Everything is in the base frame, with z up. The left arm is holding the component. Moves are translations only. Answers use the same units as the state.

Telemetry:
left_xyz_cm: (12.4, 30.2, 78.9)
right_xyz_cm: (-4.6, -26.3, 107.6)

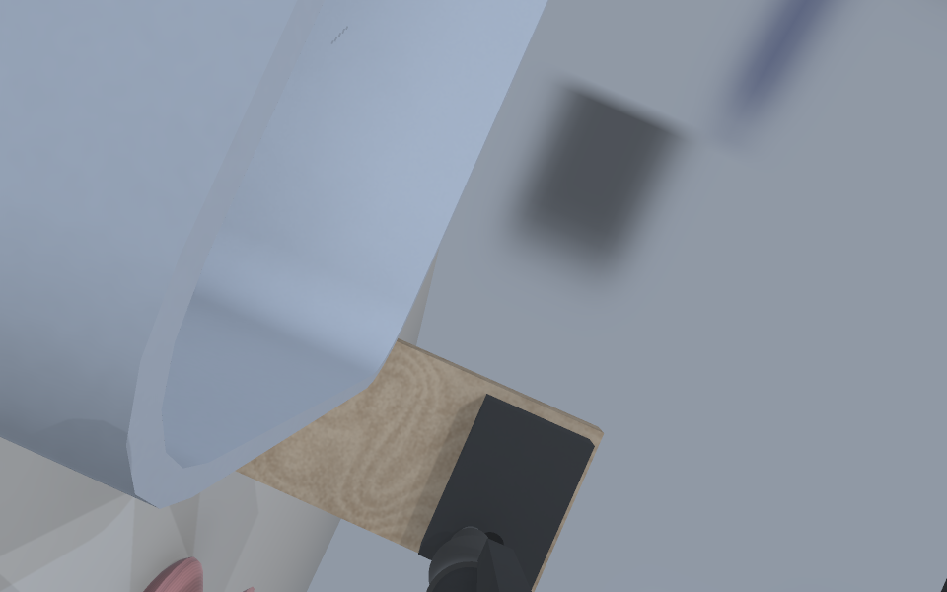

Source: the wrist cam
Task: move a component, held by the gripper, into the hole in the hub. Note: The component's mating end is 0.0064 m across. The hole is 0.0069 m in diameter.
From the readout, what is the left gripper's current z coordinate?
78.9 cm
